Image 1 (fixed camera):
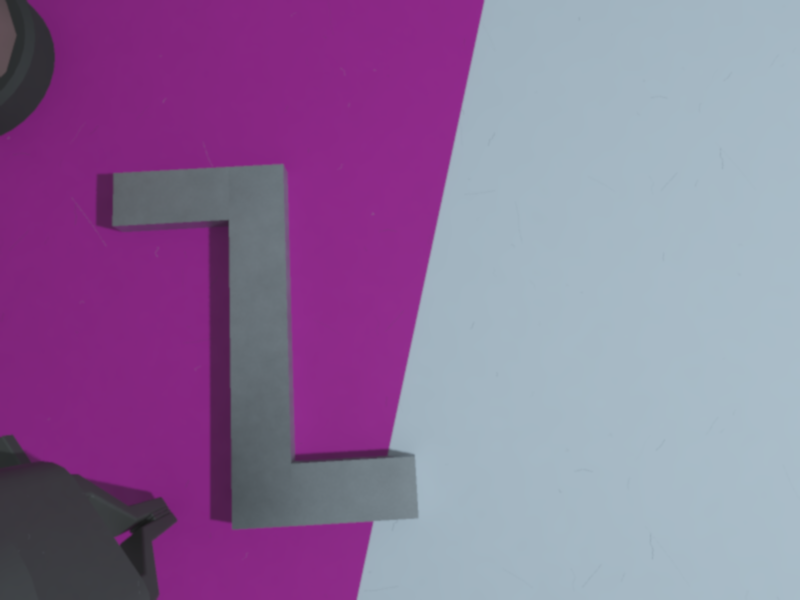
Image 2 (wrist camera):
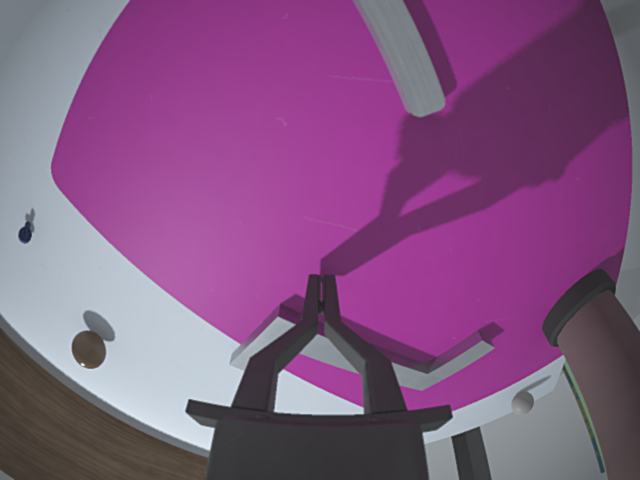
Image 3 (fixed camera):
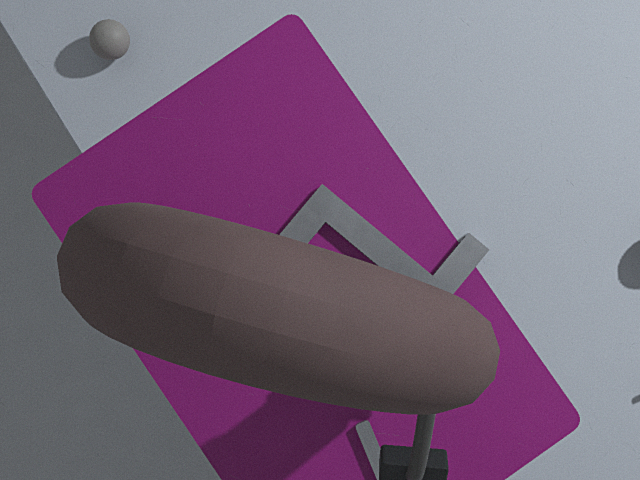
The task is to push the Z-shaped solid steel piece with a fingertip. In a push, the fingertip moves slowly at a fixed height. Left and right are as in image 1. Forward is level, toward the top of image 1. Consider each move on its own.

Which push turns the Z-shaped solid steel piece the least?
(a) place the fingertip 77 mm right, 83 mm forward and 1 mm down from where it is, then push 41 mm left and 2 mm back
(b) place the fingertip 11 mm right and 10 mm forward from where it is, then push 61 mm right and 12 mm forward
(a)

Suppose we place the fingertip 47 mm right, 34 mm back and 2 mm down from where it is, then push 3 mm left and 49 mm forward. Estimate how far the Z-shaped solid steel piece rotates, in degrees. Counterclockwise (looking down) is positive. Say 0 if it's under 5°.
0

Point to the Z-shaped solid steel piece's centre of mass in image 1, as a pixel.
(261, 338)

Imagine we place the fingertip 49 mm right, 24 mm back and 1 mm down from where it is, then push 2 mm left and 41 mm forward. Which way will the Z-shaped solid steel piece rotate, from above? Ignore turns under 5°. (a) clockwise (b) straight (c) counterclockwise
b

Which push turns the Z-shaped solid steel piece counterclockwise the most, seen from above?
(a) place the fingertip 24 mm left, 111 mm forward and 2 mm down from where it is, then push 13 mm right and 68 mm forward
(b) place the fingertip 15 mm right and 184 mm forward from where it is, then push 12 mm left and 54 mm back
(b)

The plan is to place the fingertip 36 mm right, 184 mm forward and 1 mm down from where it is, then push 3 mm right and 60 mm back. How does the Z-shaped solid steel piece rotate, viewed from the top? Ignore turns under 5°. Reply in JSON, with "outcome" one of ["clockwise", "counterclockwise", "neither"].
{"outcome": "neither"}

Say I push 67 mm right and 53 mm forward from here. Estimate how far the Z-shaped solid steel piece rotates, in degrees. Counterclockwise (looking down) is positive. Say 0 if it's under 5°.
22

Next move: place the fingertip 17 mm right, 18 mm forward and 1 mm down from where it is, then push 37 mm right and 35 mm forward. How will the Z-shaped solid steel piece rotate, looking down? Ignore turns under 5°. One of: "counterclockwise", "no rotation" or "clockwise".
counterclockwise
